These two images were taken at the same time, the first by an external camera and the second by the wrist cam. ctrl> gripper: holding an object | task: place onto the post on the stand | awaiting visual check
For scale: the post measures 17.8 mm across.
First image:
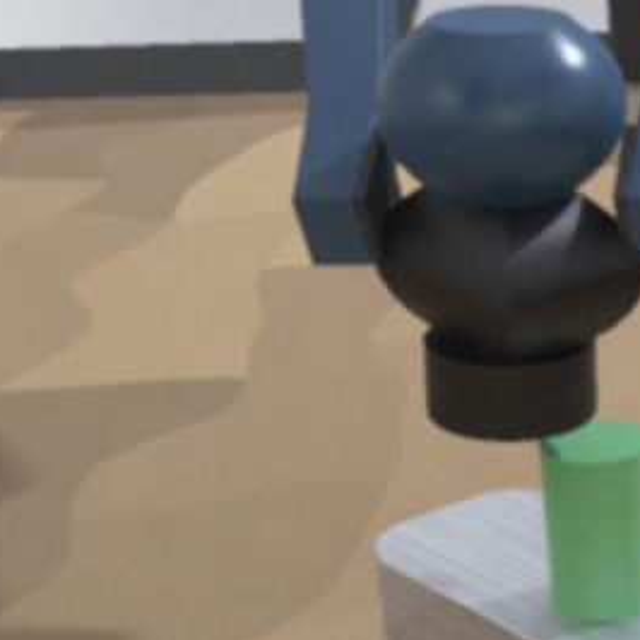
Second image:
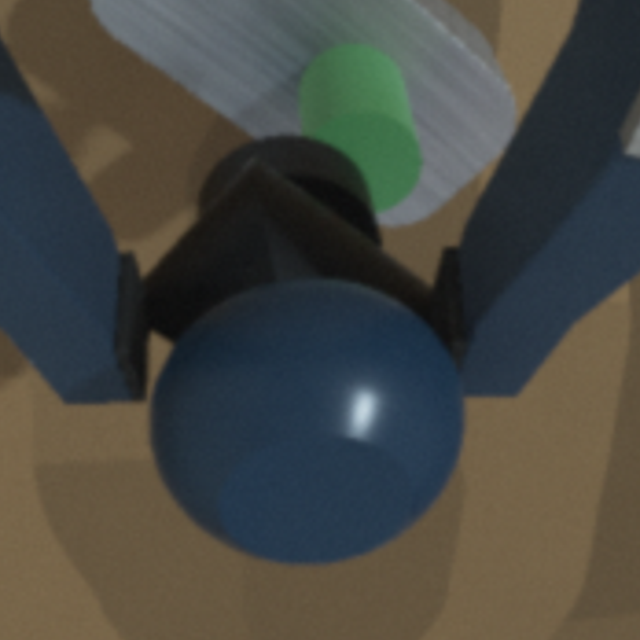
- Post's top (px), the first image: (596, 440)
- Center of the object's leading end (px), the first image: (512, 410)
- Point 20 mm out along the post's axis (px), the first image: (587, 314)
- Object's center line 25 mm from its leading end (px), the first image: (506, 247)
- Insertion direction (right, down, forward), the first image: [0.05, 0.87, 0.49]
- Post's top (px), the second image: (362, 164)
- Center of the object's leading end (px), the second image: (284, 211)
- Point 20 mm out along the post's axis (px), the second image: (372, 237)
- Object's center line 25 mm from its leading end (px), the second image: (295, 315)
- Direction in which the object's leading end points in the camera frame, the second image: [-0.08, -0.69, 0.72]
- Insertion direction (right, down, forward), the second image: [-0.02, -0.70, 0.72]
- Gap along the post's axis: 6.4 mm
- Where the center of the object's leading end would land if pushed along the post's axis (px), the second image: (284, 189)
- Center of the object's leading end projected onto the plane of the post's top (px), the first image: (515, 450)
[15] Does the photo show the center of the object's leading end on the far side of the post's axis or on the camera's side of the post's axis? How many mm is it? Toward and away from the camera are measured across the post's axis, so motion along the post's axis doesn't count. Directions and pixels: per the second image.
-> 3.3 mm to the far side
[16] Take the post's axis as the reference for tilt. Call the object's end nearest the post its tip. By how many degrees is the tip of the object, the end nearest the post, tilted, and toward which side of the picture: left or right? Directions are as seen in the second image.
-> 3° to the left
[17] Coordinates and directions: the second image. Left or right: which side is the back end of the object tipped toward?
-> Right
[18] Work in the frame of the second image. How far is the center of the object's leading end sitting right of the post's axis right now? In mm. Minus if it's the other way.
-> -11.9
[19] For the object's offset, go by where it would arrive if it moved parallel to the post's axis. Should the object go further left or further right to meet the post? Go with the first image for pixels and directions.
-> right
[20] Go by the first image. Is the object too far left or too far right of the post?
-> left
